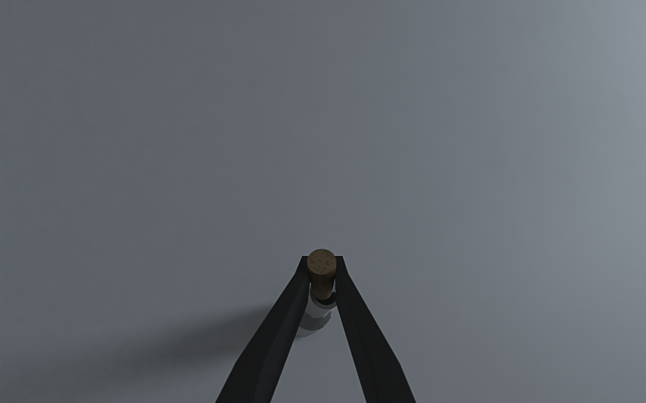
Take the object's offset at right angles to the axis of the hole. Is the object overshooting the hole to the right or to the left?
left

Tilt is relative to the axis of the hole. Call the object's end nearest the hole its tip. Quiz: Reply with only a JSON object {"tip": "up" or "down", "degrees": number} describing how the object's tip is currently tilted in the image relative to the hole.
{"tip": "down", "degrees": 15}

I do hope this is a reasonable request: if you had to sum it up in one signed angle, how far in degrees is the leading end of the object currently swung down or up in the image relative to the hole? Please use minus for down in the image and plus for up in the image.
-15°

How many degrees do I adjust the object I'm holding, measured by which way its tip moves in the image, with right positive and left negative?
-11°
